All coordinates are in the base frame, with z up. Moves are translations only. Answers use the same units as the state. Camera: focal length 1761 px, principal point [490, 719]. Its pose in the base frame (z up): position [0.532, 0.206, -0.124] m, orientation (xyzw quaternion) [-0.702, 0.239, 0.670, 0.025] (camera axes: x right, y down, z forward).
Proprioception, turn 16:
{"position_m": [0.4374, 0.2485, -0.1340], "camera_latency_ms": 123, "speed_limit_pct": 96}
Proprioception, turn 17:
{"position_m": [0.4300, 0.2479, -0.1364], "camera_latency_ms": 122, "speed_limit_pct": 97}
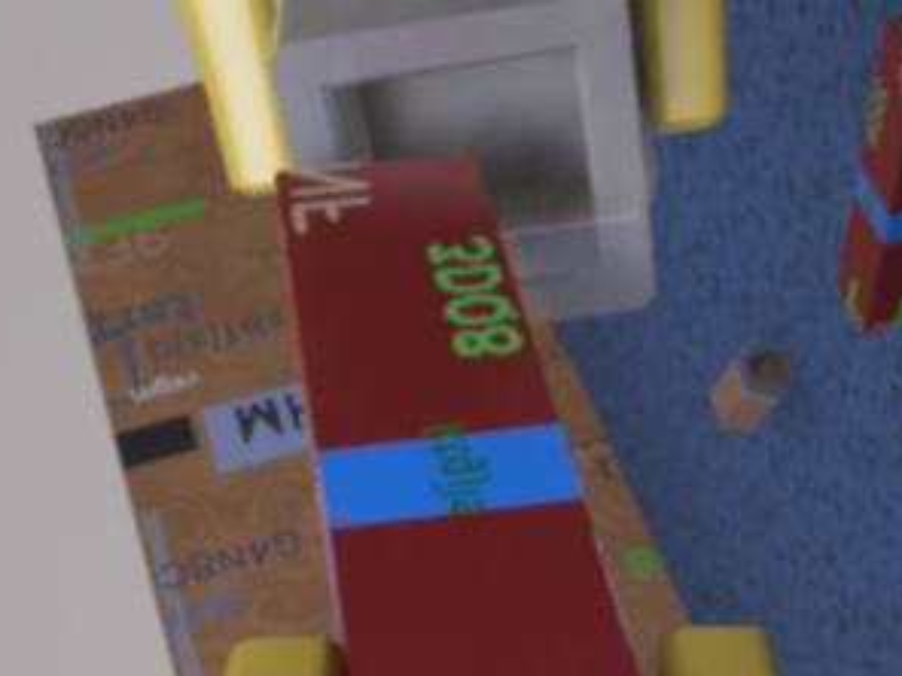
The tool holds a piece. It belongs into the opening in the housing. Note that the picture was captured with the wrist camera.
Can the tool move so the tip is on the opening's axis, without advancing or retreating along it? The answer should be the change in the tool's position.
[0.0011, -0.0018, -0.0077]

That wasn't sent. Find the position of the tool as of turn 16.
[0.4374, 0.2485, -0.1340]

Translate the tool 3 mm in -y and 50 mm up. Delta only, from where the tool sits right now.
[0.0000, -0.0030, 0.0500]
